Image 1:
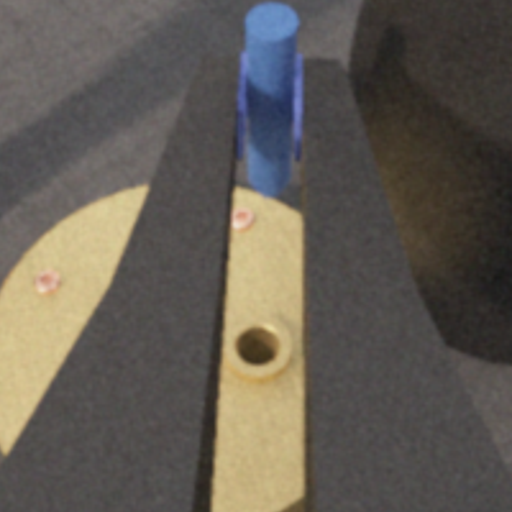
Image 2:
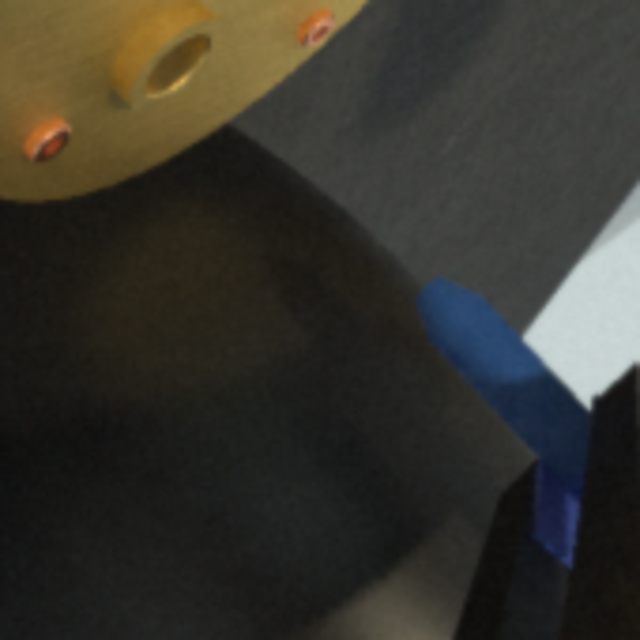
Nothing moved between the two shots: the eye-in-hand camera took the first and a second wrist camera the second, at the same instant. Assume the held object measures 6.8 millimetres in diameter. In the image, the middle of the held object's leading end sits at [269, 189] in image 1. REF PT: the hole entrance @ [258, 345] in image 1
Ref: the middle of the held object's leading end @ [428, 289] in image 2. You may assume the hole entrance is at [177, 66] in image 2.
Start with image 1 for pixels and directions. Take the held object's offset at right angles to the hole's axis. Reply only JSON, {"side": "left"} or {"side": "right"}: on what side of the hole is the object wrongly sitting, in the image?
{"side": "right"}
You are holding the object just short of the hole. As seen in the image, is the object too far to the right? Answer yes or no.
Yes
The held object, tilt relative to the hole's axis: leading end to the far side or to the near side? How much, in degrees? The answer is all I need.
0°
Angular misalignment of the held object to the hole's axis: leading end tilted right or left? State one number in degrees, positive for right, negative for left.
0
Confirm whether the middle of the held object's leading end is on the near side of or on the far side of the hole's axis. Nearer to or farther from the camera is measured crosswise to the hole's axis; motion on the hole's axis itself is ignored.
far side
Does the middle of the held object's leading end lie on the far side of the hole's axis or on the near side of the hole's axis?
far side
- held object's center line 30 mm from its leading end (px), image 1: [271, 60]
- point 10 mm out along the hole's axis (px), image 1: [258, 316]
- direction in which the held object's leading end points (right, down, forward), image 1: [-0.02, 0.61, 0.79]
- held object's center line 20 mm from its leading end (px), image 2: [568, 438]
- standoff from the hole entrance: 31 mm
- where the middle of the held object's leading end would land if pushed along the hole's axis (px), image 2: [225, 76]
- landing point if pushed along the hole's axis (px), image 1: [267, 290]
